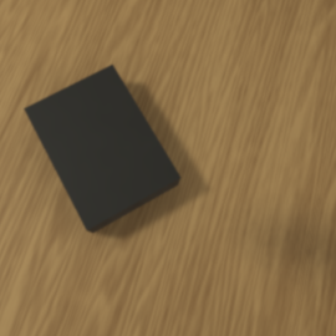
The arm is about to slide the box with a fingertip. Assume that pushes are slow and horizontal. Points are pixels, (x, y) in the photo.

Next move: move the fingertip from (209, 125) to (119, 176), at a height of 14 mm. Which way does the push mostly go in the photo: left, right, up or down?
left

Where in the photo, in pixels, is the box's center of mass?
(102, 147)

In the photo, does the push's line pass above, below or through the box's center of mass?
Below it

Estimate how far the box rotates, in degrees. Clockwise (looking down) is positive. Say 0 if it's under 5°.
33
